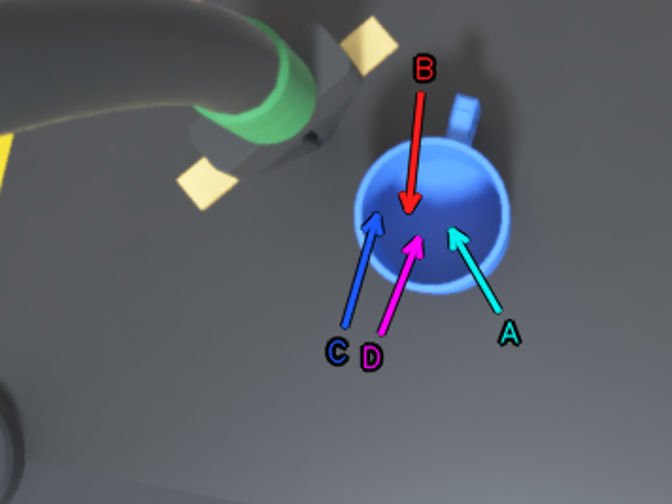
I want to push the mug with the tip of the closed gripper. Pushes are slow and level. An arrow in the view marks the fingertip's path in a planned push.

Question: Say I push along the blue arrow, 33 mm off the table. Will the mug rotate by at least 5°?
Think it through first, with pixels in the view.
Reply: The push goes from (344, 325) to (376, 216).
In the view, it goes mostly up.
The center of mass is at (440, 210).
The push's line passes left of the center of mass.
Pushing up, left of the center of mass, turns it clockwise.
Answer: Yes.
